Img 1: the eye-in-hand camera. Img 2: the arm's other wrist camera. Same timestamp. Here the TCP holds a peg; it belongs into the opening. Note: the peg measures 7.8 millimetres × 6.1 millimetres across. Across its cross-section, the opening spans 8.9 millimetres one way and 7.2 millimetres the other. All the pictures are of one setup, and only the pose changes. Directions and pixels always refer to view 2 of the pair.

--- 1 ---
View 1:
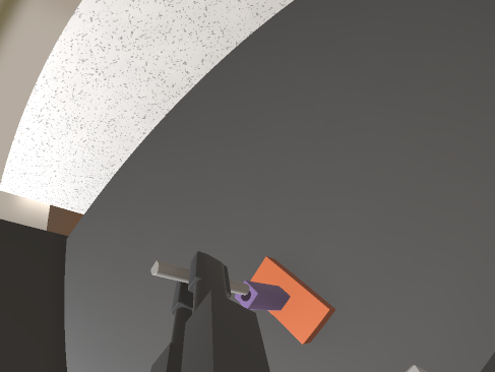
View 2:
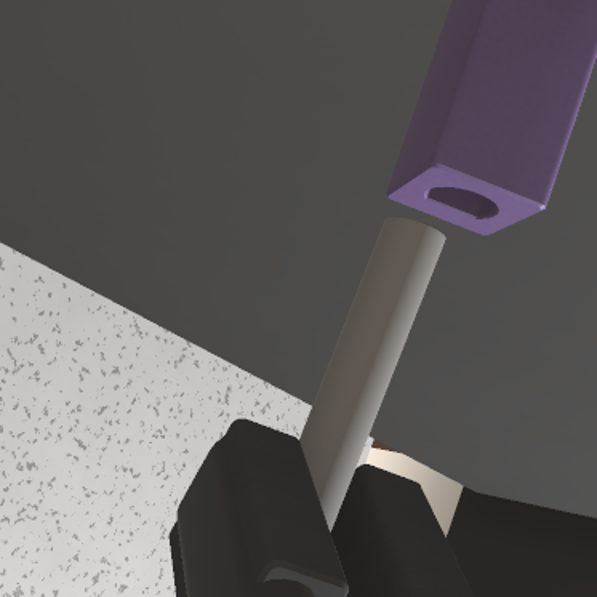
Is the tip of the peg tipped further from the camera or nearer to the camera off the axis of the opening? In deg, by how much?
4° nearer
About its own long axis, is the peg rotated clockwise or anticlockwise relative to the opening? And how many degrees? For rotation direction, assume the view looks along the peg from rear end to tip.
6° clockwise
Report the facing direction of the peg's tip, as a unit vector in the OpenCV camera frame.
[0.36, -0.93, -0.04]

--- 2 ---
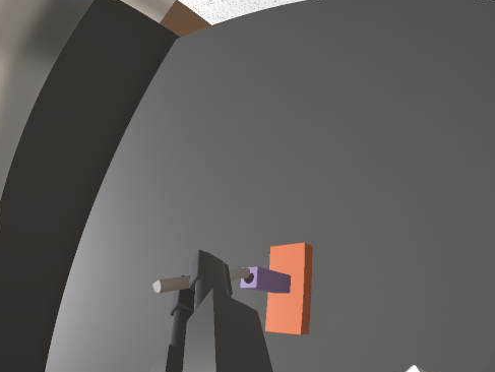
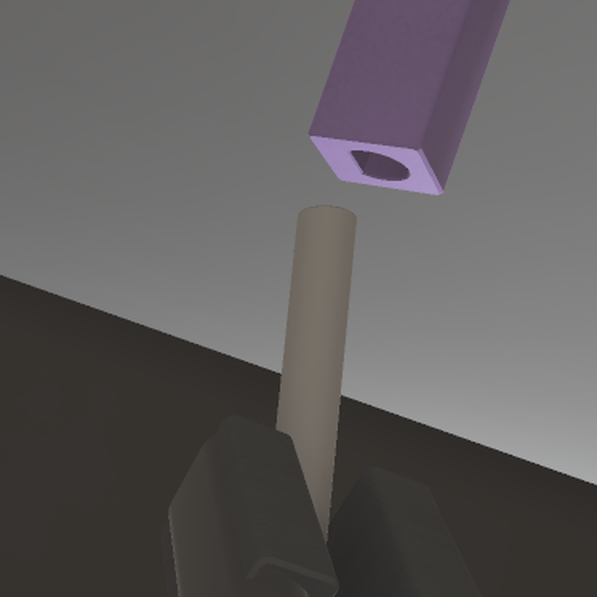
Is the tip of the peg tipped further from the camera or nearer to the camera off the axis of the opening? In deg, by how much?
6° further
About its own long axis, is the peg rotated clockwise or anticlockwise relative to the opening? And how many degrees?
19° anticlockwise
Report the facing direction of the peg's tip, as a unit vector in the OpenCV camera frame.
[0.12, -0.98, 0.13]

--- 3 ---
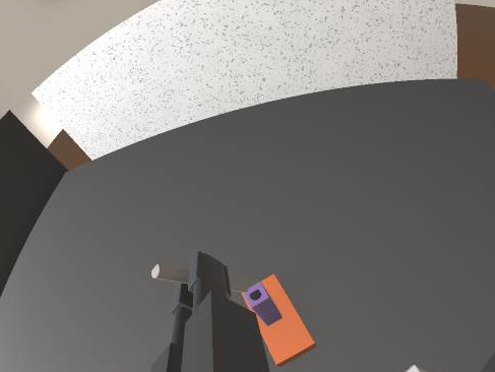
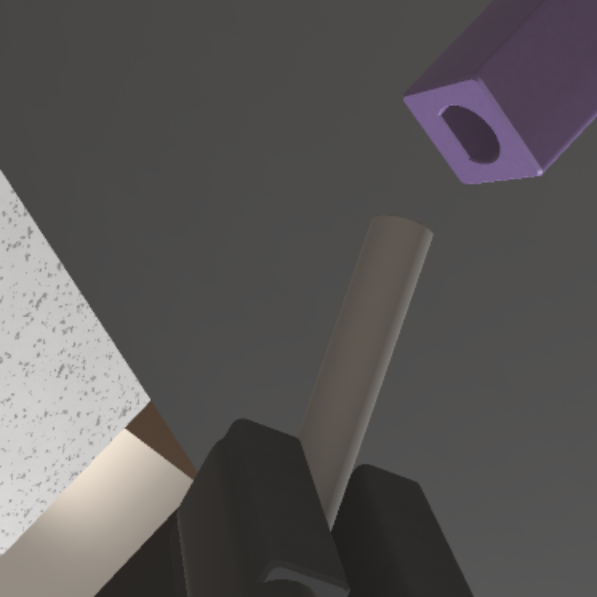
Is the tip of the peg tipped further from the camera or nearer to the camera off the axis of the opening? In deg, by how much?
6° nearer
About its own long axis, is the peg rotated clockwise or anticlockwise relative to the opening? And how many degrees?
1° clockwise
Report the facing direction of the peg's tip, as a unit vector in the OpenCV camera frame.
[0.33, -0.95, 0.00]

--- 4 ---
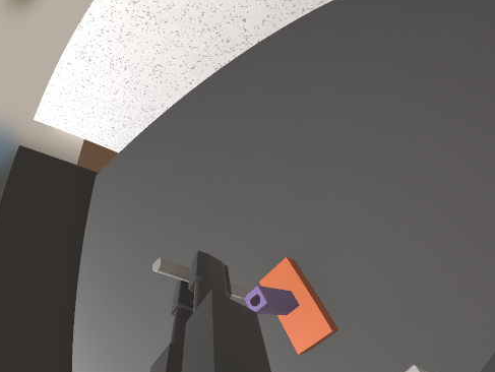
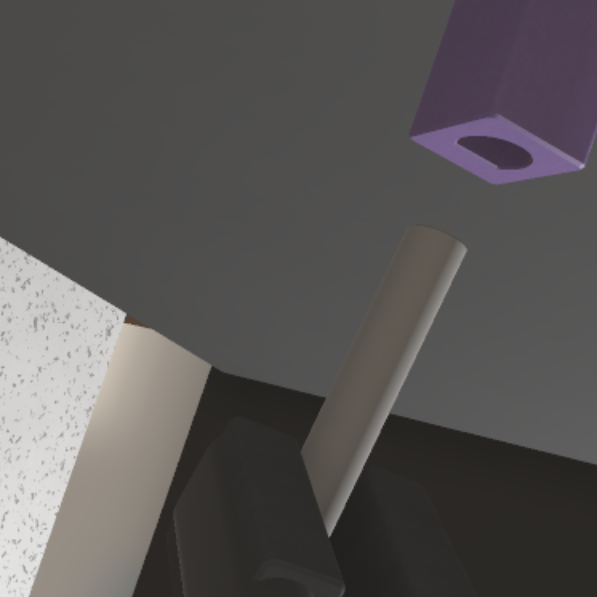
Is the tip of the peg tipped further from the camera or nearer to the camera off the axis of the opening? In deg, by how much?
1° nearer
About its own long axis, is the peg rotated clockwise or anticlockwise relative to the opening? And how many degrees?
2° clockwise
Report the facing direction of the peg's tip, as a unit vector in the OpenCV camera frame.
[0.42, -0.91, -0.04]
